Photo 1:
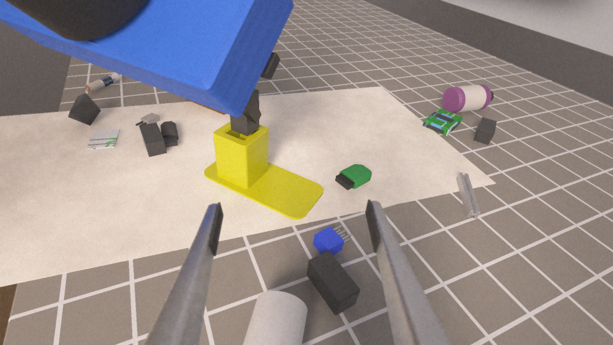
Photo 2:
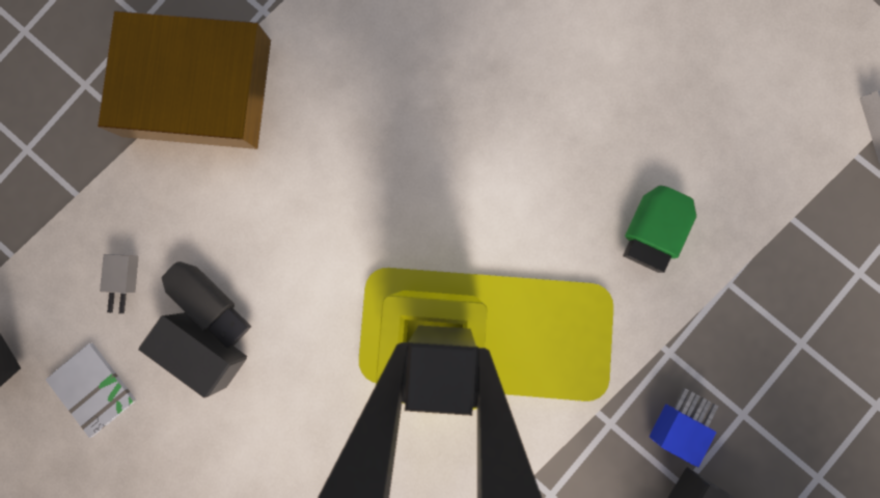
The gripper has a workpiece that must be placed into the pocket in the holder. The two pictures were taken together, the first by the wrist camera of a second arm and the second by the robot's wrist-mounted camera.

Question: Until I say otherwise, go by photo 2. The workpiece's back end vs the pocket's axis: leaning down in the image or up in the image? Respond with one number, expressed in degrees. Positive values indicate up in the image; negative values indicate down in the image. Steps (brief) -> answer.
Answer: Leading end at x=443, y=352
30 mm back along its center line: x=440, y=375
If it were straight, that would be at x=440, y=373
The difference has a component of 1.8 px down in the image
At about 4.07 px/mm, that's 1.8 / 4.07 = 0.4 mm
Its back end leans asin(0.4 / 30) = 1° that way, so its leading end points up in the image
Answer: -1
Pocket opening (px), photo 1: x=241, y=130
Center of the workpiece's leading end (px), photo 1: x=245, y=129
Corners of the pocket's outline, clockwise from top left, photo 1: x=224, y=131, x=239, y=122, x=257, y=129, x=243, y=139
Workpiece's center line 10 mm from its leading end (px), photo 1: x=244, y=118
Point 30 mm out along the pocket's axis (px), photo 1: x=239, y=97
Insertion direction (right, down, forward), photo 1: [-0.08, 0.77, 0.63]
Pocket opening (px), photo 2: x=431, y=352
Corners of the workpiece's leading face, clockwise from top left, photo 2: x=421, y=327, x=467, y=330, x=465, y=377, x=418, y=374
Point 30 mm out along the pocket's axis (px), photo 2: x=426, y=372
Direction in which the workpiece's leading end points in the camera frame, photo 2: [0.03, 0.04, 1.00]
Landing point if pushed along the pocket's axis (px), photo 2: x=443, y=351
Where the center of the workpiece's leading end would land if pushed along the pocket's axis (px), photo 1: x=245, y=131
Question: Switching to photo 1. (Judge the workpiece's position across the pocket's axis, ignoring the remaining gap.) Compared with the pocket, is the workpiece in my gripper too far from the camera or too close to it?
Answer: It's too close to the camera.
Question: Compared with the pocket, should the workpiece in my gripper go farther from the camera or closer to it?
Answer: It should go farther from the camera.
